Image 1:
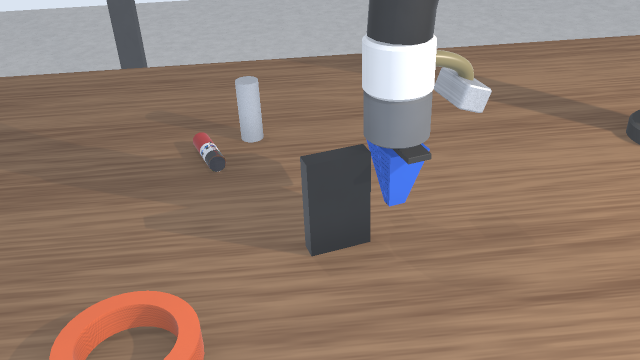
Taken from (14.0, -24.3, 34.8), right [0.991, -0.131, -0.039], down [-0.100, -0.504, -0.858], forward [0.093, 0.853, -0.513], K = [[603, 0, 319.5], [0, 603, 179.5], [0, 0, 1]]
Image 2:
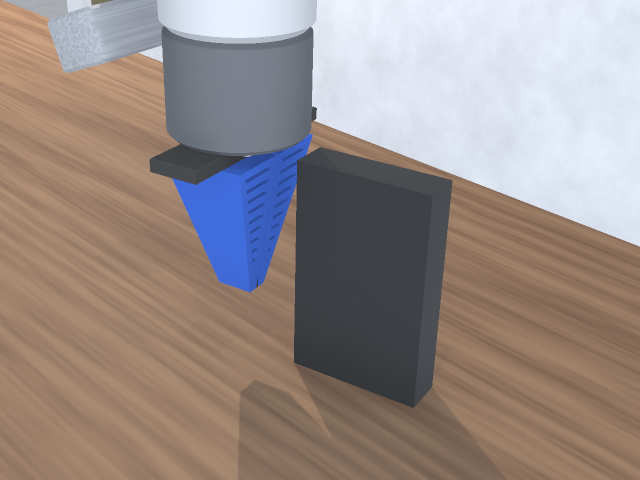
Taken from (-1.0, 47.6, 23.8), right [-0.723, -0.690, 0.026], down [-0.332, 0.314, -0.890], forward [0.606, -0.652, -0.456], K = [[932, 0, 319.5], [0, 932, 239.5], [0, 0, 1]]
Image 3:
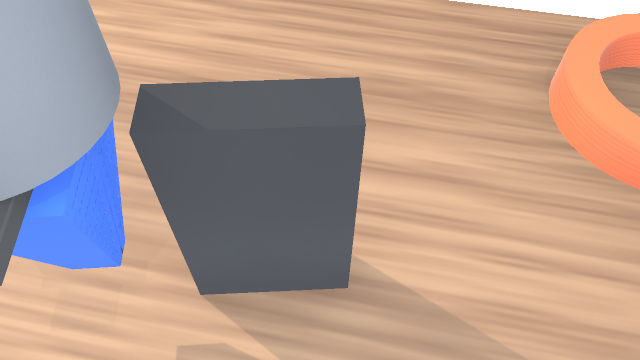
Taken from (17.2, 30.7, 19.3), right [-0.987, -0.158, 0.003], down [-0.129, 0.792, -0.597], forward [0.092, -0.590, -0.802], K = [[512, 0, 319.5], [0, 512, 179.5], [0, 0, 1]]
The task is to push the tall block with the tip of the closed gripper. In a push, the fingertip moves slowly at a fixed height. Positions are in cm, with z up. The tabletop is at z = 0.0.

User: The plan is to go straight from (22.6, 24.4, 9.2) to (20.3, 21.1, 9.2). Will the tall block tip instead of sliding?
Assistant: Yes.
